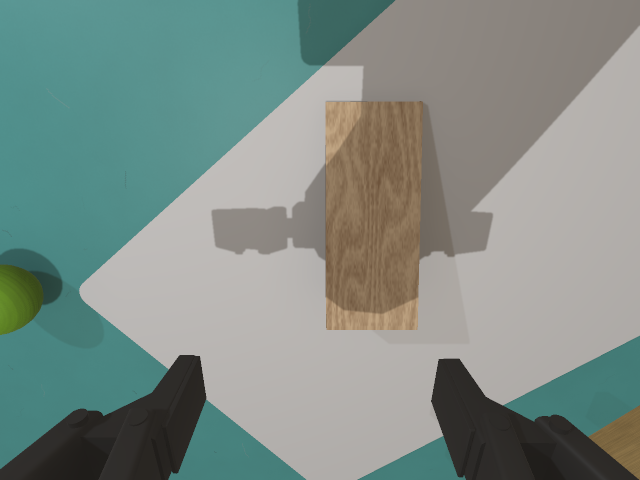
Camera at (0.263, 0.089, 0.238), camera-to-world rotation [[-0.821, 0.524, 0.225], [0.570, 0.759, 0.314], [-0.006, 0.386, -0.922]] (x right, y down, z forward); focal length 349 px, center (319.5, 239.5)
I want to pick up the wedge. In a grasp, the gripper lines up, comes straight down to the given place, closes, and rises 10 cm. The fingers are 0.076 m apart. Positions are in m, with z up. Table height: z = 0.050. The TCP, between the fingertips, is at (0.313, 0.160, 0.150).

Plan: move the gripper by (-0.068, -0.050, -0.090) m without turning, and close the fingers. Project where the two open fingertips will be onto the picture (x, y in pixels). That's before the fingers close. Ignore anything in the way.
(298, 108) and (458, 109)

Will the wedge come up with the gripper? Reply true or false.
false
